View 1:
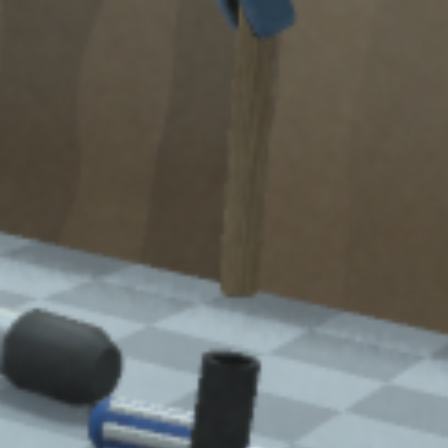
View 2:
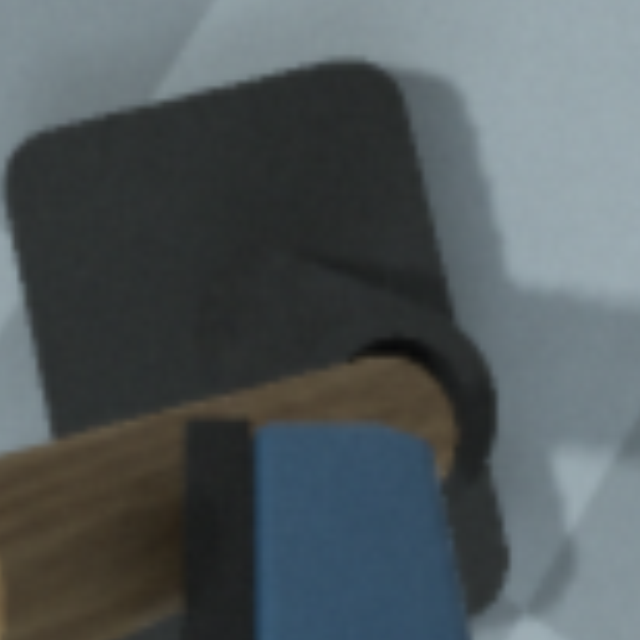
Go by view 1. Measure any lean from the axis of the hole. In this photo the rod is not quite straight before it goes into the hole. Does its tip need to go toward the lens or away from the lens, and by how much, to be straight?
Away from the lens, 21.0°
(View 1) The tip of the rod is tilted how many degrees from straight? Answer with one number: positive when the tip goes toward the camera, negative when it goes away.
+21.0°
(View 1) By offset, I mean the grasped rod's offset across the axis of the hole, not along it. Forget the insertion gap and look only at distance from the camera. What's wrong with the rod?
Too far from the camera.
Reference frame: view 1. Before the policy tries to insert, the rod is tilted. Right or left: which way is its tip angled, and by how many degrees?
Right, 4.4 degrees
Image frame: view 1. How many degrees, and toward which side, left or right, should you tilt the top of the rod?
4.4 degrees, right
